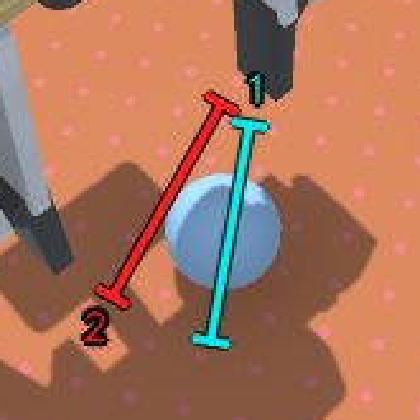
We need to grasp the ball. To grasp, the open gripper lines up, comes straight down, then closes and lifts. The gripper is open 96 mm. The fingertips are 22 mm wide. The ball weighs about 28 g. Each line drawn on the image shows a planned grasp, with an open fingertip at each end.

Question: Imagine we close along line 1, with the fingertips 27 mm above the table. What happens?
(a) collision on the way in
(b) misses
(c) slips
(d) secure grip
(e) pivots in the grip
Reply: d
